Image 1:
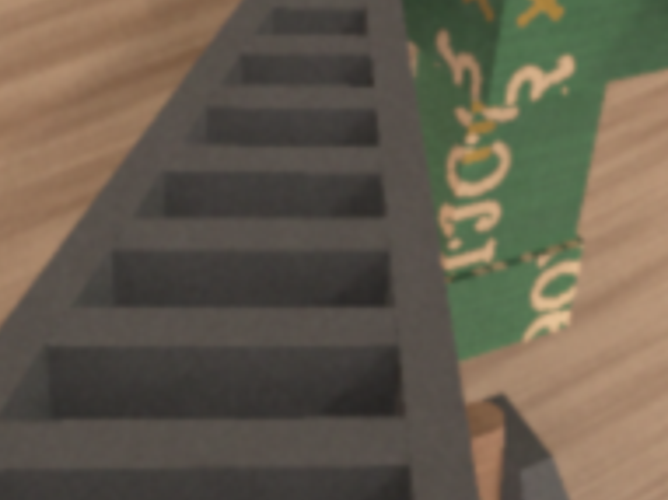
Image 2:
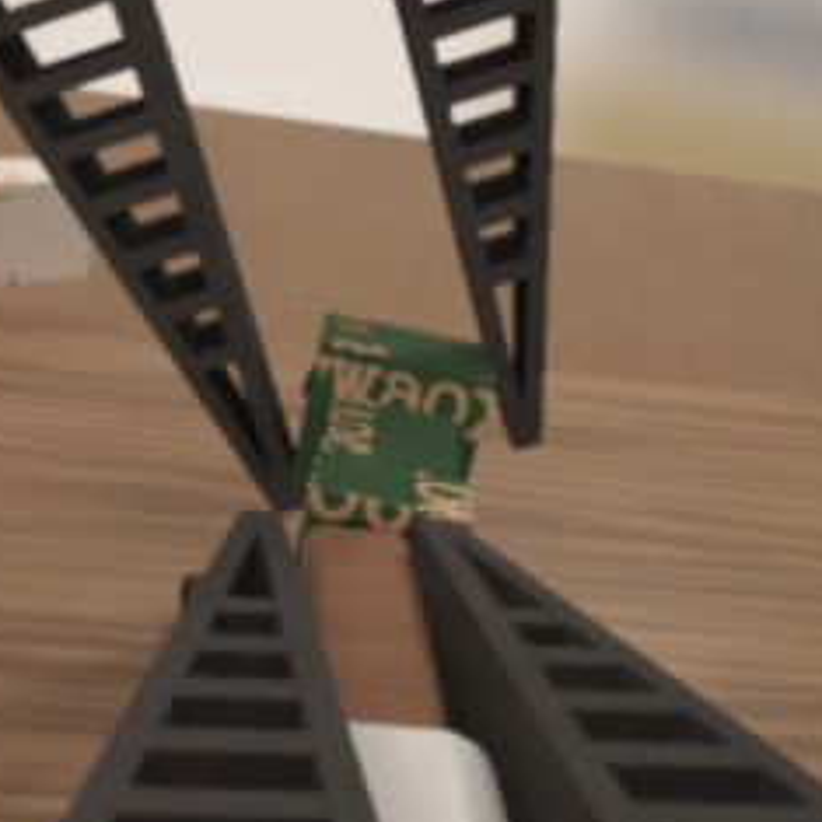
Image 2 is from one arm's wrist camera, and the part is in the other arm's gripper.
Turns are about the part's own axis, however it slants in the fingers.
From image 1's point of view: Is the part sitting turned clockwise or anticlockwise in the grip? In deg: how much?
Anticlockwise, 28 deg

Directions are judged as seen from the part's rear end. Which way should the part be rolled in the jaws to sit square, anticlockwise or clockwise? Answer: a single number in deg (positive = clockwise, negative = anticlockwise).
28

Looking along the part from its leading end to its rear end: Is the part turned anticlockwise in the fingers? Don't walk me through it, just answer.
No
